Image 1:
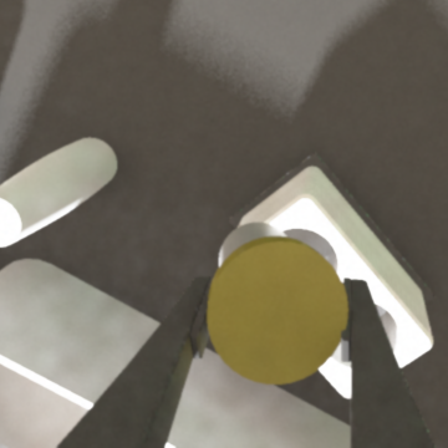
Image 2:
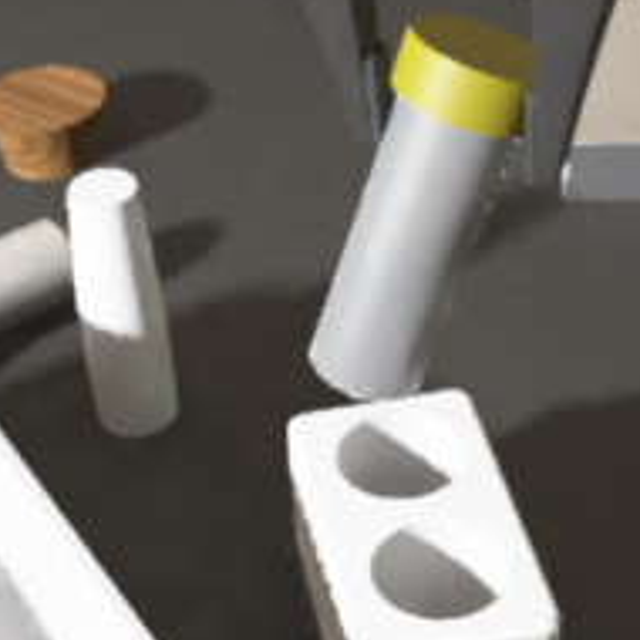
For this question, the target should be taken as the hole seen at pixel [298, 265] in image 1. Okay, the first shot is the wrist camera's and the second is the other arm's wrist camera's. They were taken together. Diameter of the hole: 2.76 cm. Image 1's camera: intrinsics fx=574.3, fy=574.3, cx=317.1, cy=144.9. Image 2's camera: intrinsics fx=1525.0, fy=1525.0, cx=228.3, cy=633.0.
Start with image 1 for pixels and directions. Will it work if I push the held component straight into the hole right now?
Not yet. Tilt the held component's back end 8.2 deg left and 19.3 deg away from the camera, pivoting on its leading end. Shift the held component 14.1 mm right and 4.0 mm away from the camera. Then slide it straight in.
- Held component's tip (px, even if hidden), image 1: (256, 258)
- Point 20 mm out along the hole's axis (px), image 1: (292, 293)
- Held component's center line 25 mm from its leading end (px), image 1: (262, 272)
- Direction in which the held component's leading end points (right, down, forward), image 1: [-0.17, 0.04, 0.98]
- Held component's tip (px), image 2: (362, 373)
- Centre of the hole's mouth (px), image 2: (399, 455)
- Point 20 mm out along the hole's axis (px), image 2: (400, 380)
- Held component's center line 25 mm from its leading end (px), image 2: (402, 267)
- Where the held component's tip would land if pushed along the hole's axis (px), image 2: (363, 417)
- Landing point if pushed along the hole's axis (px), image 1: (262, 243)
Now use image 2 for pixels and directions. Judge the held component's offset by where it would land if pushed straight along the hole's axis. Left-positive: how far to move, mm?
-7.7 mm
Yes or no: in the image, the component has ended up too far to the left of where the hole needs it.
Yes
